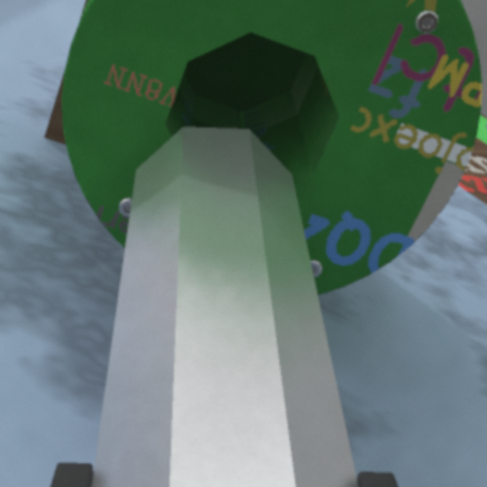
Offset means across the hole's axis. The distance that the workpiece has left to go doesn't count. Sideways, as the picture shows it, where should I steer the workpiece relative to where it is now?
Further right
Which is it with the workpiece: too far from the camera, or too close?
Too far from the camera, 16.4 mm.
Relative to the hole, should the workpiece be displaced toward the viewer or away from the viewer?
Toward the viewer
